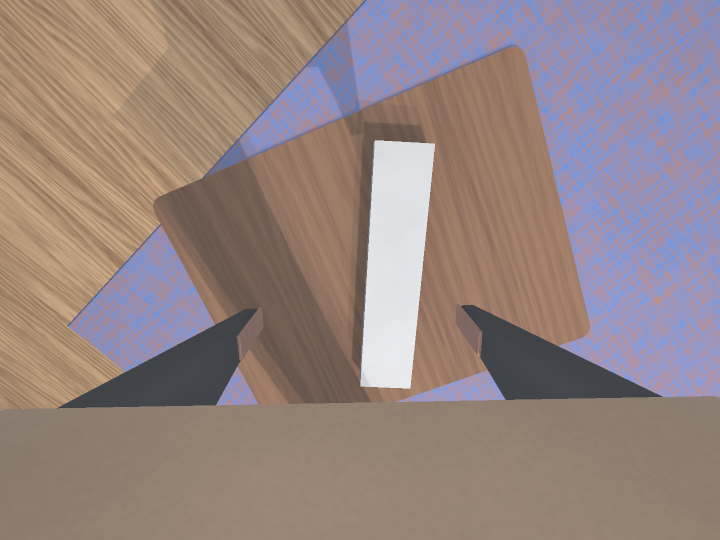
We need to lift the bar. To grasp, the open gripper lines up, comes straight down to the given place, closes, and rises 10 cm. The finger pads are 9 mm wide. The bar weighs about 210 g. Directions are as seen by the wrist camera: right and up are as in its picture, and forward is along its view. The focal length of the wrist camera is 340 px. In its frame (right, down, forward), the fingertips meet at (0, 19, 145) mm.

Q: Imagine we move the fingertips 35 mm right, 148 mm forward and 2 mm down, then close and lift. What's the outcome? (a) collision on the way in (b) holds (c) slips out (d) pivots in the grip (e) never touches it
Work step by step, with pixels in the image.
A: Open fingertips: (352, 295) and (447, 293)
Their height above the table: 9 mm
Way in: clear.
The fingers overlap it by 17 mm from their tips.
Width at the pads: 43 mm
Once gripped, the pads press on it head-on.
Weight: about 210 g
Center of mass: (392, 271), 21 mm horizontally from the middle of where it's gripped
The pads can hold that.
Answer: b

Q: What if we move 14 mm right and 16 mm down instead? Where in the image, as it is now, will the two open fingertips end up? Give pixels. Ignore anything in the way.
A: (295, 355) and (488, 351)

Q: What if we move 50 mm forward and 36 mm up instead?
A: (288, 242) and (431, 240)

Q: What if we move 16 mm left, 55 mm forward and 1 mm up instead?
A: (261, 302) and (401, 299)

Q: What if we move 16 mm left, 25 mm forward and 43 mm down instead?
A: (246, 396) and (410, 393)
